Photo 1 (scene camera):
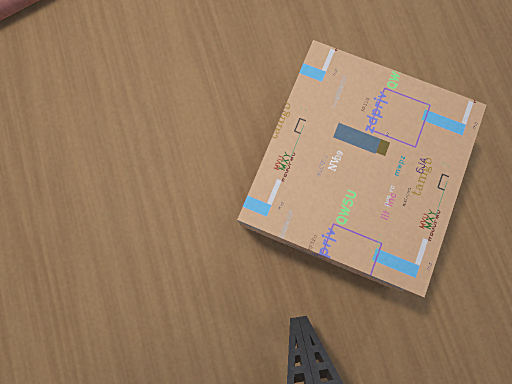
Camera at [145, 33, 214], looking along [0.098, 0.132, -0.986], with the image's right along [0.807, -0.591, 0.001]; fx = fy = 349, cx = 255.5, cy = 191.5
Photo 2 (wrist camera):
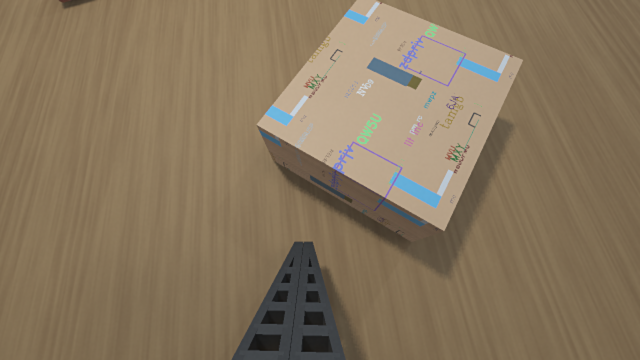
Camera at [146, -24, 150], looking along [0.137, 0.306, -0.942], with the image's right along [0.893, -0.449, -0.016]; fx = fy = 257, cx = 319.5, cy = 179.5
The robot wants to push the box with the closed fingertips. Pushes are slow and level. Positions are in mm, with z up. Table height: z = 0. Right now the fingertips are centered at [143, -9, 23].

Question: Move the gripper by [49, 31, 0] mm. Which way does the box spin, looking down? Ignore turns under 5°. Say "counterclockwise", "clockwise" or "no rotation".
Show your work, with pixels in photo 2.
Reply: The push goes from [303, 245] to [361, 151].
In photo 2, it goes mostly up.
The center of mass is at [385, 115].
The push's line passes through the center of mass.
Pushing up, through the center of mass, slides it with almost no turn.
Answer: no rotation
